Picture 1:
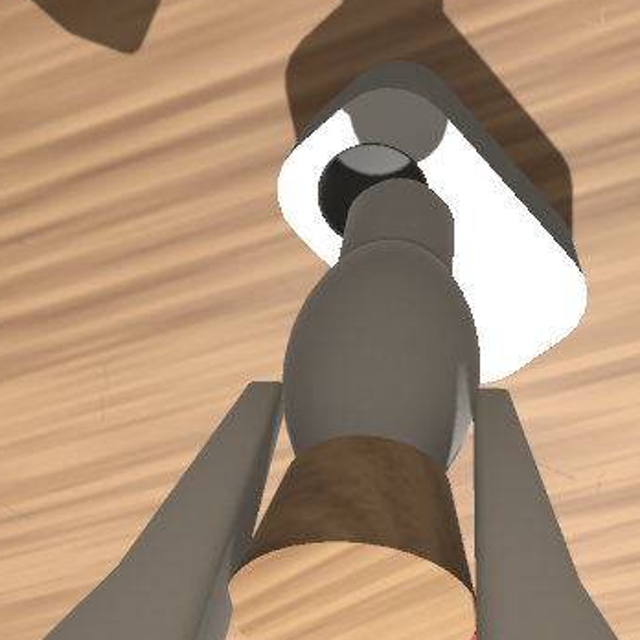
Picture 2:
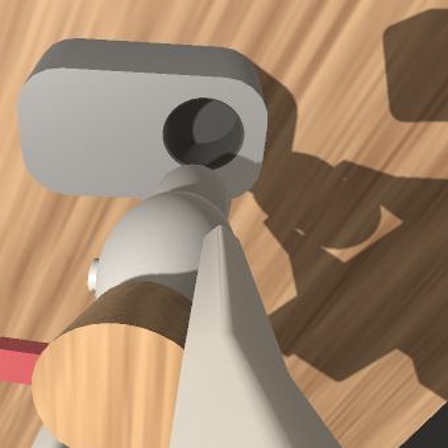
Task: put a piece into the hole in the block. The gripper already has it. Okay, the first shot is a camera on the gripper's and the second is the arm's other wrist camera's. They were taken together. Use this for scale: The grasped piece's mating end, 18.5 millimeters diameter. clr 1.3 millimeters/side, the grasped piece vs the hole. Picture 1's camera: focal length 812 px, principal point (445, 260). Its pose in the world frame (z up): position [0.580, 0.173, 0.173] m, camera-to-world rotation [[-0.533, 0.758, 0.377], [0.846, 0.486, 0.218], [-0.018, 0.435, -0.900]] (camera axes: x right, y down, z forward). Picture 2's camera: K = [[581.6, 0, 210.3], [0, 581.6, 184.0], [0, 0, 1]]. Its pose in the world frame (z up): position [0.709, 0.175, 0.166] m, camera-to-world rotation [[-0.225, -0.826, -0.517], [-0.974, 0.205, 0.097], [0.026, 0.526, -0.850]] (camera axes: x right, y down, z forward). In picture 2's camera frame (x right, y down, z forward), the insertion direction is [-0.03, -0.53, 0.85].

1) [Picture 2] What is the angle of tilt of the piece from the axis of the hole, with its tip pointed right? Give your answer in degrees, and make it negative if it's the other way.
8
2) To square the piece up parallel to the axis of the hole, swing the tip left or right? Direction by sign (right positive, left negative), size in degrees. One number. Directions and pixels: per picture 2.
-8
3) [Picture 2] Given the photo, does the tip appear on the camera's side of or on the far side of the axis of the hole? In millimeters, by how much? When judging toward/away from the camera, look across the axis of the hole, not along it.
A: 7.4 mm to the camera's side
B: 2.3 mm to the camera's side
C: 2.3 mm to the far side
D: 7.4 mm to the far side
D
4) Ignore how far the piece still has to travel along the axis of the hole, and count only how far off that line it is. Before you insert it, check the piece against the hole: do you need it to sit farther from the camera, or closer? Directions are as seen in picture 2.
Closer
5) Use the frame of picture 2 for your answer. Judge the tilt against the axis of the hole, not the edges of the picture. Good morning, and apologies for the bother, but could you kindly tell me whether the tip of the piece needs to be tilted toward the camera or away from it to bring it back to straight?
Toward
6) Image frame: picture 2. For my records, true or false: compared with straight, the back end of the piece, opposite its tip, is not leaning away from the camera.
True
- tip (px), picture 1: (402, 215)
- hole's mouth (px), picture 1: (373, 197)
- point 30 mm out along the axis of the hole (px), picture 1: (355, 264)
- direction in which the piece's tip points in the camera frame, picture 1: [0.03, -0.62, 0.79]
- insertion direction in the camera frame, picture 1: [0.02, -0.44, 0.90]
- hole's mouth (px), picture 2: (203, 135)
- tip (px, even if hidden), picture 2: (195, 194)
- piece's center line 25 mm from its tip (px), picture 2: (179, 240)
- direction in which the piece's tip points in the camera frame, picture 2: [0.12, -0.38, 0.92]
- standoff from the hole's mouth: 17.9 mm
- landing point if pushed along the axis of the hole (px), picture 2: (195, 159)
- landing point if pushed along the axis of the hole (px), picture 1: (408, 180)
